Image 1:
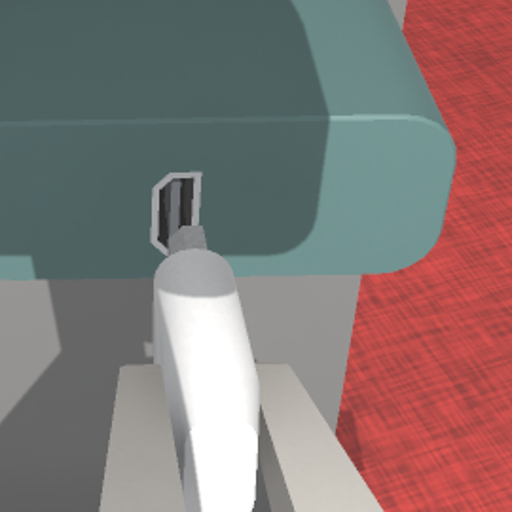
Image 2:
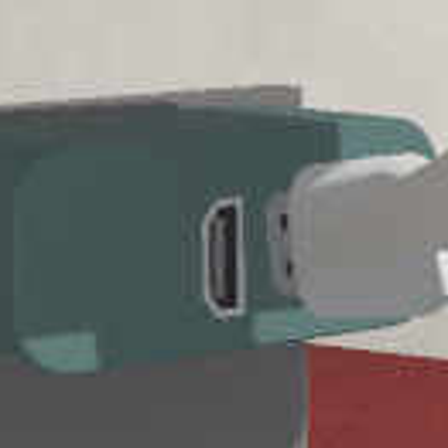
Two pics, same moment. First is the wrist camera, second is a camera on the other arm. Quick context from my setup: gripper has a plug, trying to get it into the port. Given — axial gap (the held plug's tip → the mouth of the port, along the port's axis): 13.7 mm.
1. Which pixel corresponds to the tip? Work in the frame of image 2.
(280, 244)
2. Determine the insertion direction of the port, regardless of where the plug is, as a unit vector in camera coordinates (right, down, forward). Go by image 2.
[-0.61, 0.01, 0.80]
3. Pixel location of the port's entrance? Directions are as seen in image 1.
(175, 215)
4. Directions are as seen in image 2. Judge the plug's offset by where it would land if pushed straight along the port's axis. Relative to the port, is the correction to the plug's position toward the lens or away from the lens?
Away from the lens
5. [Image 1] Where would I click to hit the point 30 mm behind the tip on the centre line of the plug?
(214, 439)
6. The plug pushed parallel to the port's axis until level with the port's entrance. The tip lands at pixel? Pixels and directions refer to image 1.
(174, 198)
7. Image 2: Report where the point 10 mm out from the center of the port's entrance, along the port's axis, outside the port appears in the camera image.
(266, 266)
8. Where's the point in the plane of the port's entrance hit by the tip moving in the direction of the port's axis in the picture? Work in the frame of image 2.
(221, 234)
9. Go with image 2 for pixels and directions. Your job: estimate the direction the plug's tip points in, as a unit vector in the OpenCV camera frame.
[-0.60, 0.16, 0.78]
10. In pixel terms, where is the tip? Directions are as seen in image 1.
(184, 268)
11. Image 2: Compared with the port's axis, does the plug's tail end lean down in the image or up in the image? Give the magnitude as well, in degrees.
Up, 8.4 degrees
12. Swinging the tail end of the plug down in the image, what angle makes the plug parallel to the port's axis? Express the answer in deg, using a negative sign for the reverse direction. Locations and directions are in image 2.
+8.4
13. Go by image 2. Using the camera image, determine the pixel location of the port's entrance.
(223, 258)
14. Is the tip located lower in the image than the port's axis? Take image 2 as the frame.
No
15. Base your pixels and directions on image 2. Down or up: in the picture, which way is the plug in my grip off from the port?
up
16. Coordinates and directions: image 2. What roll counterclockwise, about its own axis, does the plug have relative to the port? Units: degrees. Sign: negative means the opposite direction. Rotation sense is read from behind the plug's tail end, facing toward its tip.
+0.1
